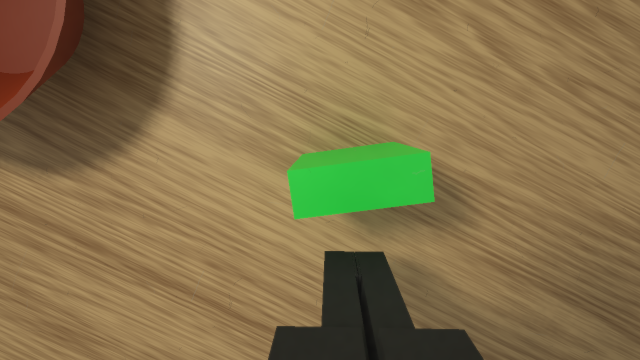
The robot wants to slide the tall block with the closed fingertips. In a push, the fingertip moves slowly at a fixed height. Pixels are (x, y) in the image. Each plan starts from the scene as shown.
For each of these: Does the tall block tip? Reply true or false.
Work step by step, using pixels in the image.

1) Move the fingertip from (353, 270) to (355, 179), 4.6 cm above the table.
Center of mass: (354, 172)
The push is 4.6 cm up, and the edge of the base is 1.0 cm past the center of mass.
Tipping takes table friction over about 0.2, and most tables have more.
Answer: true

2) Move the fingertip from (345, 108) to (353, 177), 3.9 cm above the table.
Center of mass: (354, 172)
The push is 3.9 cm up, and the edge of the base is 0.9 cm past the center of mass.
Tipping takes table friction over about 0.2, and most tables have more.
Answer: true
